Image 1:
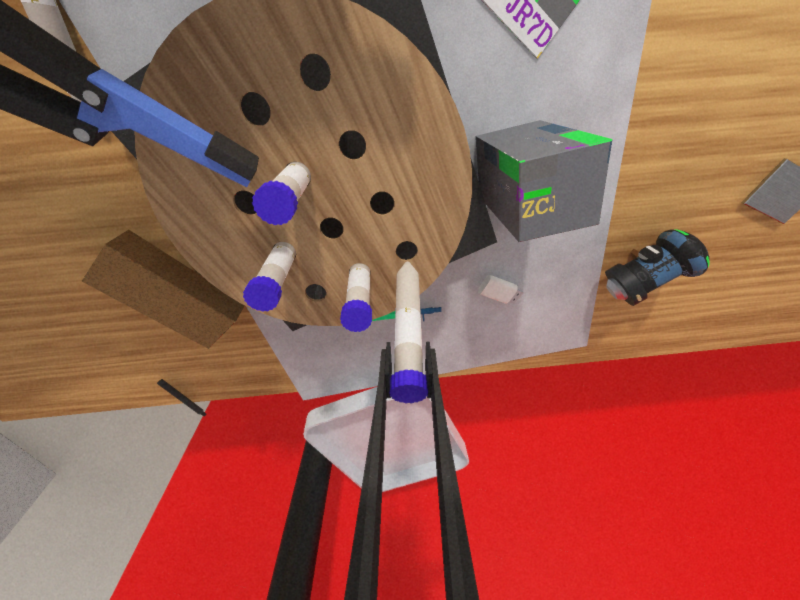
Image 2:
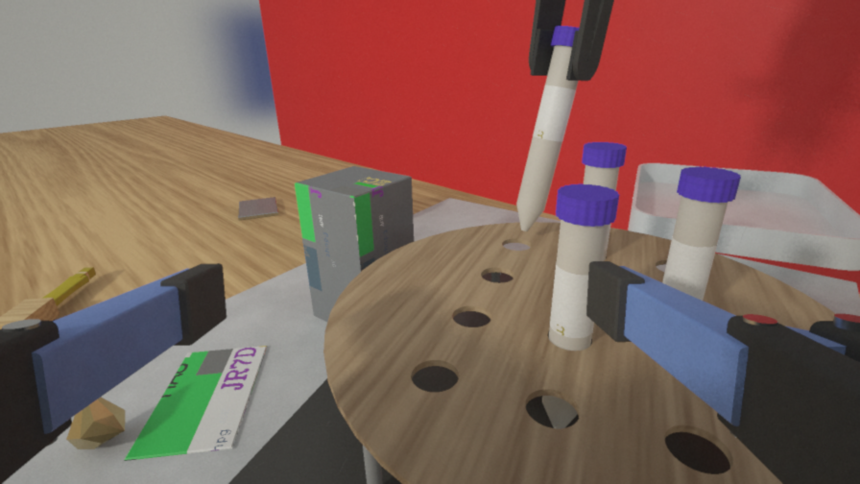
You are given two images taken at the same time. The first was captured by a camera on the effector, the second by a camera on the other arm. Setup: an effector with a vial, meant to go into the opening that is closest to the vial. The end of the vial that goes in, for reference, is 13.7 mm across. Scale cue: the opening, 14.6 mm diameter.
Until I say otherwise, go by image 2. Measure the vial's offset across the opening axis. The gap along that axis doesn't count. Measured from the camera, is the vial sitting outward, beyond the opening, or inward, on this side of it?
Outward
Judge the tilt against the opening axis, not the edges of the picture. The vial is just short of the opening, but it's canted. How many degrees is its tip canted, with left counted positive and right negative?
+10°
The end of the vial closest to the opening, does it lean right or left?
It leans left.
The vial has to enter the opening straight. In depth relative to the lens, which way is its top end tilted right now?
Away from the lens
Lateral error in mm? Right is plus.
3 mm
